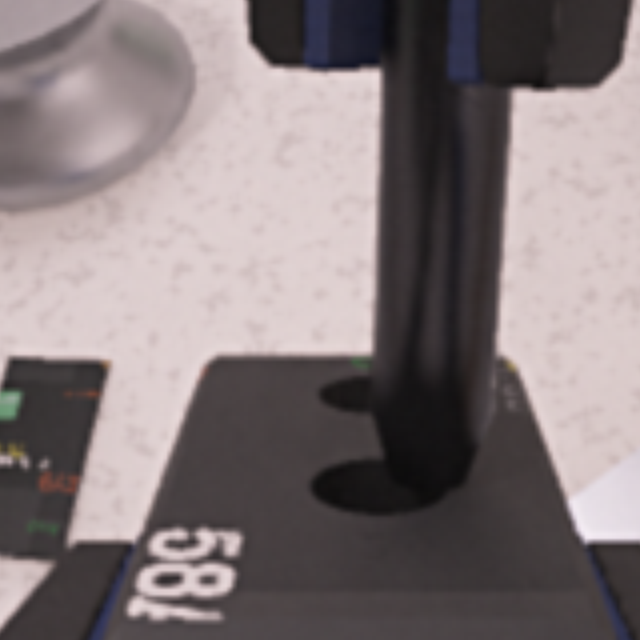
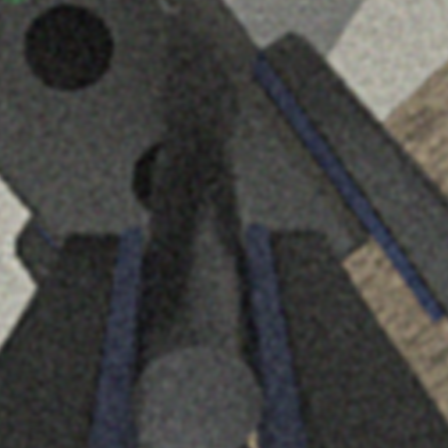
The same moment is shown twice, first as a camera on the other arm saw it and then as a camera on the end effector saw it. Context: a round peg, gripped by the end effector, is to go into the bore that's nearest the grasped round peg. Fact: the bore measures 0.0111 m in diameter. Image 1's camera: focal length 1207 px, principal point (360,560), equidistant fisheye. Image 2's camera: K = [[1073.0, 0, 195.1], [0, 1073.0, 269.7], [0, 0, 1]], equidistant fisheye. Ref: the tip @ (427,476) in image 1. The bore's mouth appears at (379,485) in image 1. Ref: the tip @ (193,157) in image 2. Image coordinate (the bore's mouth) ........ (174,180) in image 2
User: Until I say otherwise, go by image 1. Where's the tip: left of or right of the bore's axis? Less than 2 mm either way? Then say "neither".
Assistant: right
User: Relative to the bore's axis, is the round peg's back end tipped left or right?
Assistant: right
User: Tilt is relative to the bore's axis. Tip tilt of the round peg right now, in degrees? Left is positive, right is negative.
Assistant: +2°
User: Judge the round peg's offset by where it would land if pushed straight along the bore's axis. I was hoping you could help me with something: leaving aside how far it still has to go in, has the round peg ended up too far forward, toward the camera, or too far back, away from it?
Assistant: back
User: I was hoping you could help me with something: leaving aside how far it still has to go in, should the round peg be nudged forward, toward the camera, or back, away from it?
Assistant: forward
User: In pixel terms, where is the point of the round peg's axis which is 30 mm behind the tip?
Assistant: (446,95)
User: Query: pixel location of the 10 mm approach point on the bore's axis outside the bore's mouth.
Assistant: (380,364)
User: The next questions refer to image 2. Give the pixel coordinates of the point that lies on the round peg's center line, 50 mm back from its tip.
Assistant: (196,347)
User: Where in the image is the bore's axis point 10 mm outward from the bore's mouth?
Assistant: (172,210)
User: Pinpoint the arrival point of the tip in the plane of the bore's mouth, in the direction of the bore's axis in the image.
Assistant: (193,156)
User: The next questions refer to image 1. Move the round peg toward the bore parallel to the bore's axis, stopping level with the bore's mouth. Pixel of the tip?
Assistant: (427,479)
